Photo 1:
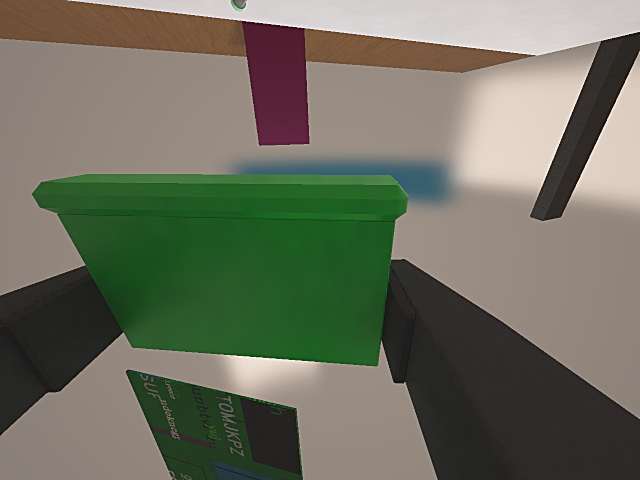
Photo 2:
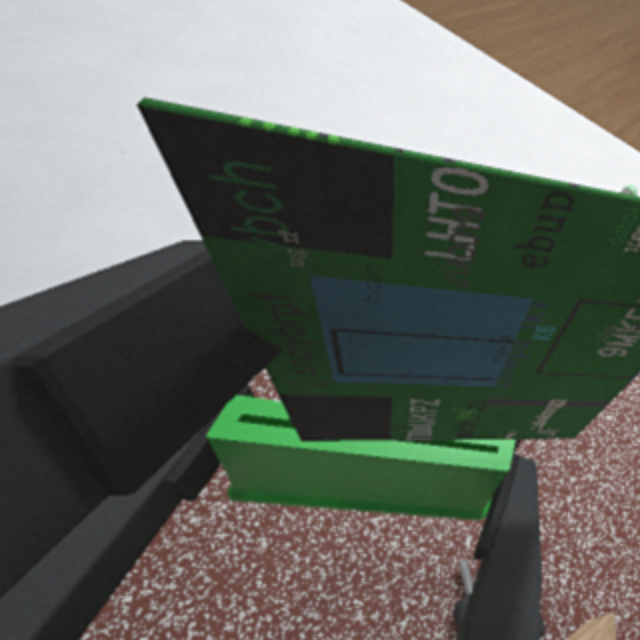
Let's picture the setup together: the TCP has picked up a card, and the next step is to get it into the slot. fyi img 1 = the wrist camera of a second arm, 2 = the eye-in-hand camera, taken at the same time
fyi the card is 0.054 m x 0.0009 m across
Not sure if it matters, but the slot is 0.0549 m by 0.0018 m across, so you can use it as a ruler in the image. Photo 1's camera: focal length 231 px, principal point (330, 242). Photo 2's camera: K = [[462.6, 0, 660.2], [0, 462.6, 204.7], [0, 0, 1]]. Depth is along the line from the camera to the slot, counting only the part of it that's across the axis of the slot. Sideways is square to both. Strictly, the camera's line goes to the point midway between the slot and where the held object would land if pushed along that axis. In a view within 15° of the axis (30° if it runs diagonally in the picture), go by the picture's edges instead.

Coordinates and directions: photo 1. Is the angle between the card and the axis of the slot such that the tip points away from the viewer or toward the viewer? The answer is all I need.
away
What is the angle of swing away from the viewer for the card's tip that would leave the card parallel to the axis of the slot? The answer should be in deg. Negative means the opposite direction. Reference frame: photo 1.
-4.7
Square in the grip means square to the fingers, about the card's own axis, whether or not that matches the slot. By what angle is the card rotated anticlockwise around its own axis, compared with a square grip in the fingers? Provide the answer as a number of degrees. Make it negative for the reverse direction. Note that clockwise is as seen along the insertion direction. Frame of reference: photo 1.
5.0
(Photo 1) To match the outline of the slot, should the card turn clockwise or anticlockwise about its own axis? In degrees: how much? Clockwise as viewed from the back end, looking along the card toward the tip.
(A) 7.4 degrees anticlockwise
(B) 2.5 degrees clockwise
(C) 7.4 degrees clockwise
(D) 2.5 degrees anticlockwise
C
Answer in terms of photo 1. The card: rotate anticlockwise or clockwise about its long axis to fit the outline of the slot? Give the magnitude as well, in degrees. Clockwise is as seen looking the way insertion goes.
7.4 degrees clockwise
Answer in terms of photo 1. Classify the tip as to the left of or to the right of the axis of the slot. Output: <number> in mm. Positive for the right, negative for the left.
-14.6
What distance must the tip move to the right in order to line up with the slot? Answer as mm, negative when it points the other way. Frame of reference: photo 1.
14.6
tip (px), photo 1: (203, 387)
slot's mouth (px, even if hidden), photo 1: (255, 341)
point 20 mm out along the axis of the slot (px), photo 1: (265, 389)
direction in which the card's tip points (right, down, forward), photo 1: [-0.01, -0.94, -0.35]
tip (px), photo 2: (451, 438)
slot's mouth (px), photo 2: (378, 434)
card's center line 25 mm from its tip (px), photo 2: (464, 400)
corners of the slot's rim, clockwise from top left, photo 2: (245, 413), (497, 445), (495, 453), (239, 422)
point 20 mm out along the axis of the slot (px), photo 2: (382, 398)
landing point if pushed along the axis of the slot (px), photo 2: (443, 462)
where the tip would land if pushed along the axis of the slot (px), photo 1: (188, 350)
